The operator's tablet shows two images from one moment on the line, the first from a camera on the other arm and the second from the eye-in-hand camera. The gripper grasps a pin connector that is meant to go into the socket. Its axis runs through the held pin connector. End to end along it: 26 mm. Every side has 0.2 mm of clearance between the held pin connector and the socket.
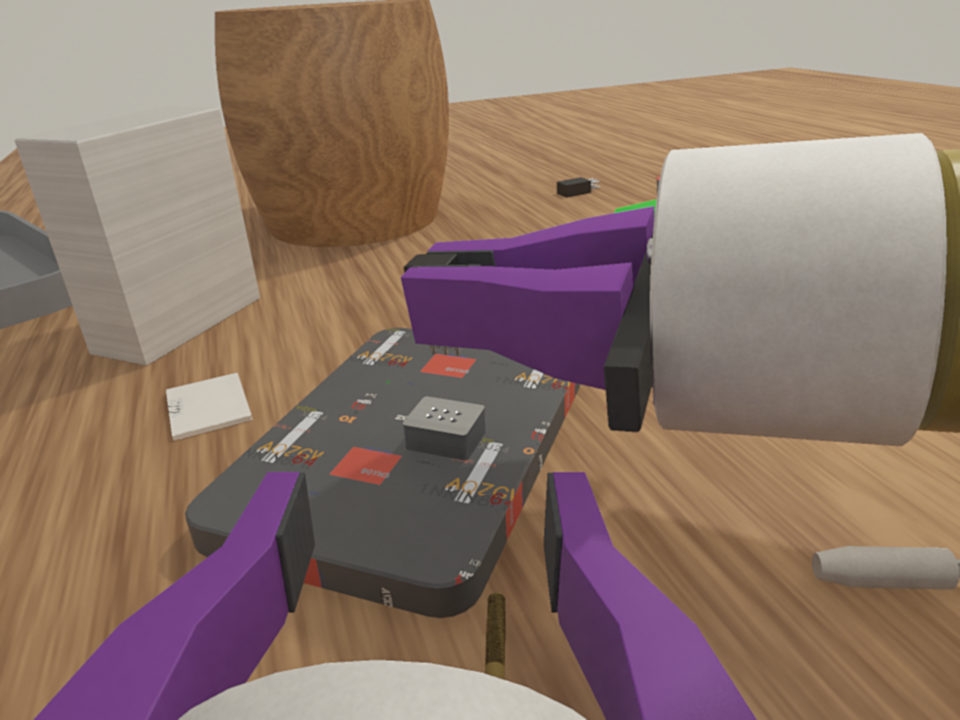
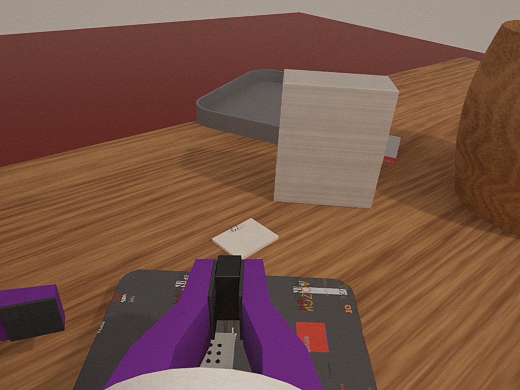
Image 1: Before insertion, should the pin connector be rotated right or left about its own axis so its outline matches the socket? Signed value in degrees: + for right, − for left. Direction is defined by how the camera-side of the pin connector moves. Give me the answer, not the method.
-1
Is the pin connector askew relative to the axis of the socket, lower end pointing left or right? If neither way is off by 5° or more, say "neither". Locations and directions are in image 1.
right
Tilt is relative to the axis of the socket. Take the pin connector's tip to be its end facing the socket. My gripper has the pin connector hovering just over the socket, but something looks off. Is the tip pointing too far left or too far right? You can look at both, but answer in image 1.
Too far right.
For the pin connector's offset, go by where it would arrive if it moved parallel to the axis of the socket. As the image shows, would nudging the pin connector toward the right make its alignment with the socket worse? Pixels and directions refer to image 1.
Yes
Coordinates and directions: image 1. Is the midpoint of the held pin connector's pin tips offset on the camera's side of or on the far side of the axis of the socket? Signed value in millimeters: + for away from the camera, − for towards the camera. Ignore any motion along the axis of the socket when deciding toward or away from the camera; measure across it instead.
+5.7
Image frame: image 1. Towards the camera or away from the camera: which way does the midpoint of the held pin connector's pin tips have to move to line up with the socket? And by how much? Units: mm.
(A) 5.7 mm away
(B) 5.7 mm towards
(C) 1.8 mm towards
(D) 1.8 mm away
B
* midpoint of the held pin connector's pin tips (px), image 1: (448, 350)
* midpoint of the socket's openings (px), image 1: (444, 414)
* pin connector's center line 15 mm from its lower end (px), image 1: (438, 300)
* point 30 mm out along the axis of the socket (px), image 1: (435, 314)
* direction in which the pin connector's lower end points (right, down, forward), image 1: [0.15, 0.86, 0.48]
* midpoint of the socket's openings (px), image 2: (214, 352)
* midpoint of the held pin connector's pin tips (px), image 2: (231, 324)
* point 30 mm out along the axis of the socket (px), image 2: (213, 296)
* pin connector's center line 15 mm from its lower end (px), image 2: (229, 291)
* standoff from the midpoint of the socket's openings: 16.4 mm
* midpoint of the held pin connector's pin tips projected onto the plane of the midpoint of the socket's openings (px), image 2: (230, 353)
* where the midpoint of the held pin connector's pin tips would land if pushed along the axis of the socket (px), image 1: (452, 402)
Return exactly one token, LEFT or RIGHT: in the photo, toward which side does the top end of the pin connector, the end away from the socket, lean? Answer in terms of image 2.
LEFT
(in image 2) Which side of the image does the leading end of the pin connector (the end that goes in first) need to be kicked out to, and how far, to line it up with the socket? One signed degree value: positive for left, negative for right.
2°
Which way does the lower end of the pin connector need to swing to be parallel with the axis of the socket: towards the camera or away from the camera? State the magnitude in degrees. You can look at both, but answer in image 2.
6° away
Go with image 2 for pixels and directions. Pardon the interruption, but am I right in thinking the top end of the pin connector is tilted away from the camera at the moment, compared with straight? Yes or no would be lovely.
Yes
